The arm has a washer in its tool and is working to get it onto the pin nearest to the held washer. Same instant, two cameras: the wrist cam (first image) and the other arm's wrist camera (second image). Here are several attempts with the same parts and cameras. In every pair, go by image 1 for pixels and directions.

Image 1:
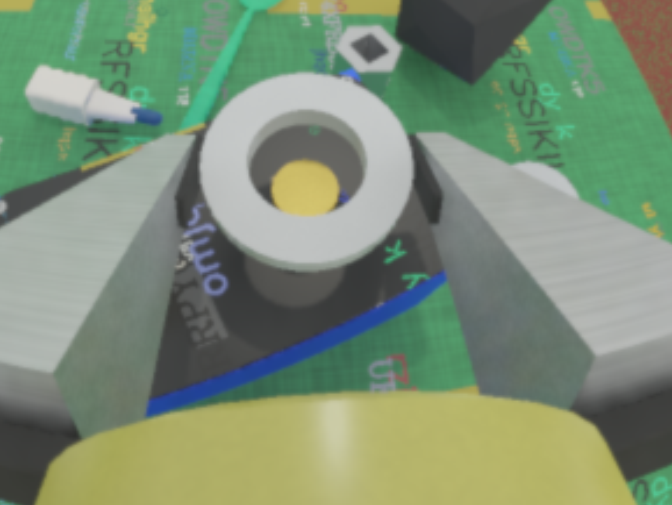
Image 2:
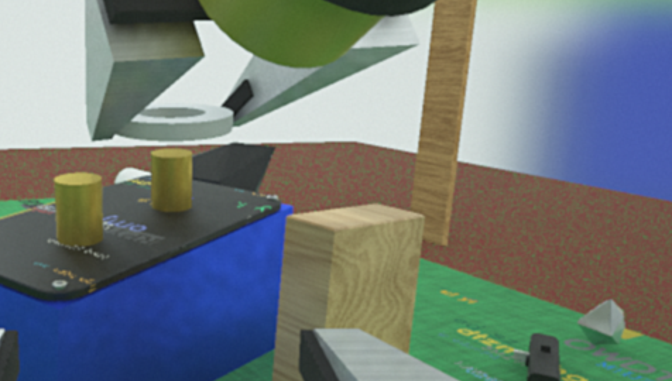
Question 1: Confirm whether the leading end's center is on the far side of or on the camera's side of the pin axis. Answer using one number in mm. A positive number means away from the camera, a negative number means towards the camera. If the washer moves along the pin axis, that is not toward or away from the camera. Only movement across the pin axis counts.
0
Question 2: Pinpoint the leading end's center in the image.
[306, 173]
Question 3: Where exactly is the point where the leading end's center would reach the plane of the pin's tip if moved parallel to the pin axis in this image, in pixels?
[305, 189]

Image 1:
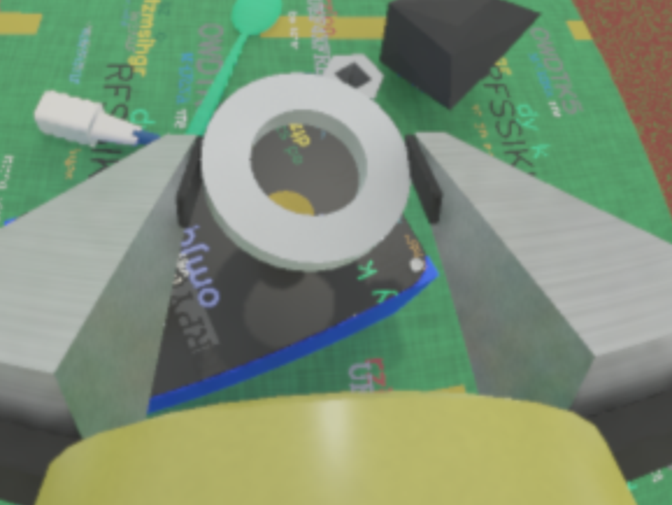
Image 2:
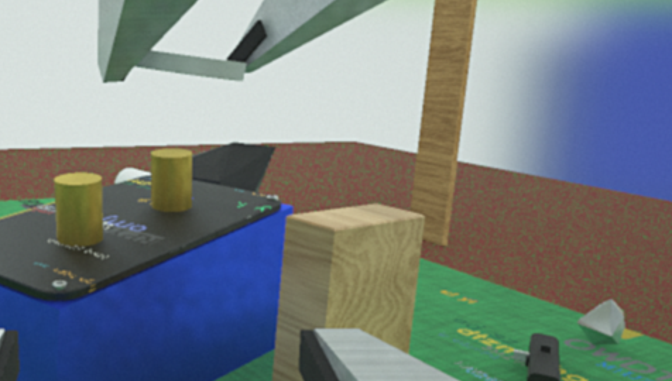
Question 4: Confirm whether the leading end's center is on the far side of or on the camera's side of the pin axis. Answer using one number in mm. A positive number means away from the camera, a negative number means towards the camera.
0
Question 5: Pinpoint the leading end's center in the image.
[303, 173]
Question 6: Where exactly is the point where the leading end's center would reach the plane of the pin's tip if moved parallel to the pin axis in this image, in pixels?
[301, 218]

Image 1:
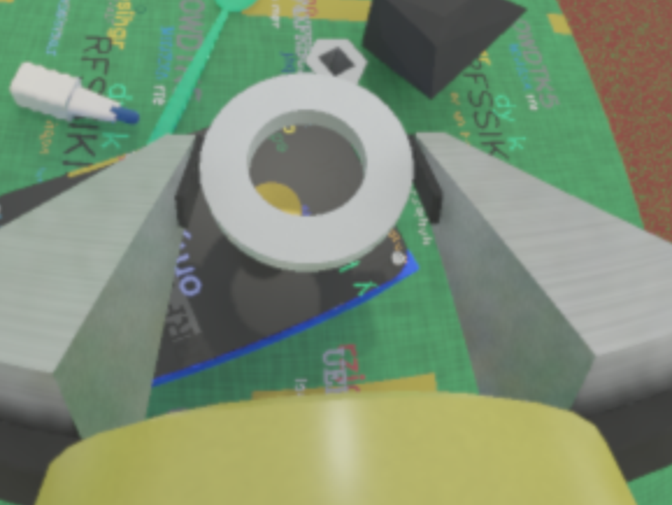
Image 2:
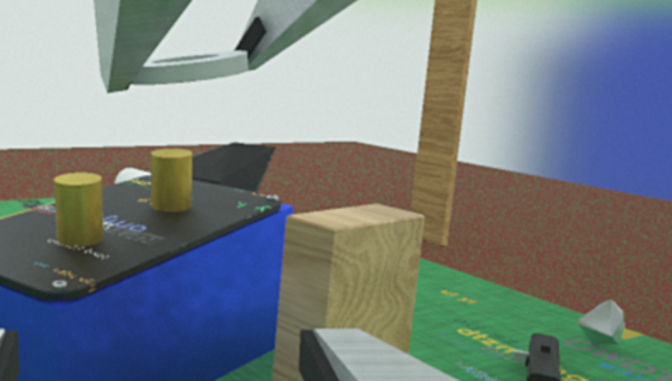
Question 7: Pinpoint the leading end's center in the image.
[306, 173]
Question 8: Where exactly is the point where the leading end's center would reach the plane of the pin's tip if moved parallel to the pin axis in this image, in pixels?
[295, 210]

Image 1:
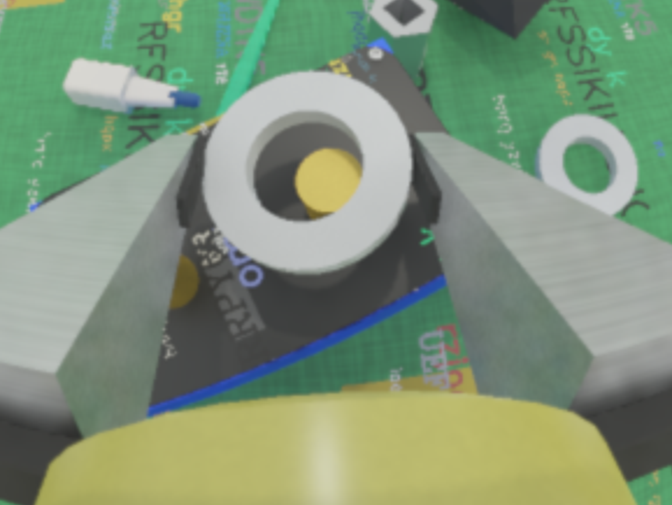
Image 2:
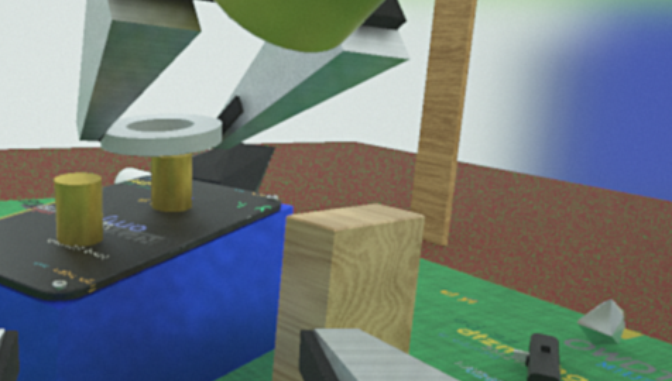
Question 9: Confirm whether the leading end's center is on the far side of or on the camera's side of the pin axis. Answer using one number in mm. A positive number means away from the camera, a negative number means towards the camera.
1
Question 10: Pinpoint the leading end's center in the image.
[308, 173]
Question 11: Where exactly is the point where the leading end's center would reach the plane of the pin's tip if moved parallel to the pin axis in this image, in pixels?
[311, 180]

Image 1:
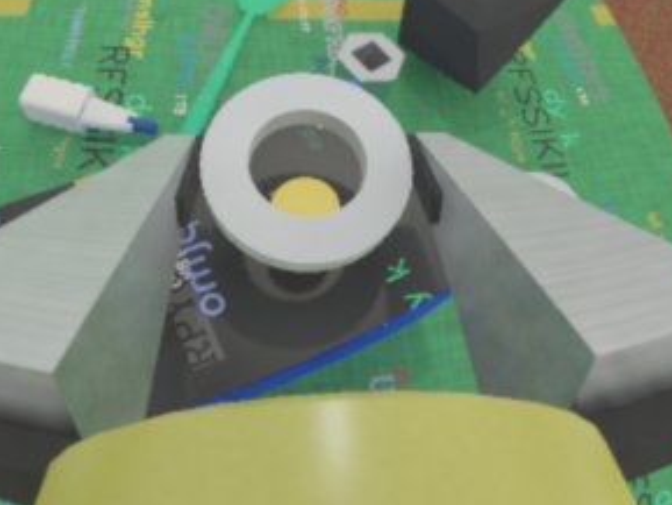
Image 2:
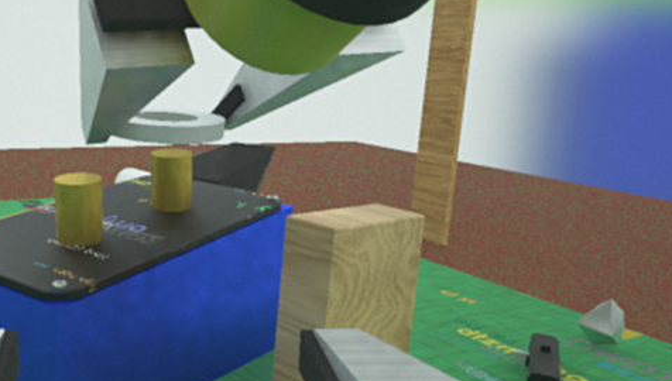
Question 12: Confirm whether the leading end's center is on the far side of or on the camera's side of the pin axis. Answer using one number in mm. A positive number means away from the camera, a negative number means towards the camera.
6
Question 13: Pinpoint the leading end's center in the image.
[305, 173]
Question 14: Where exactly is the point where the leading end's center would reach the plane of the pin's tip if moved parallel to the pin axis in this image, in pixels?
[304, 185]
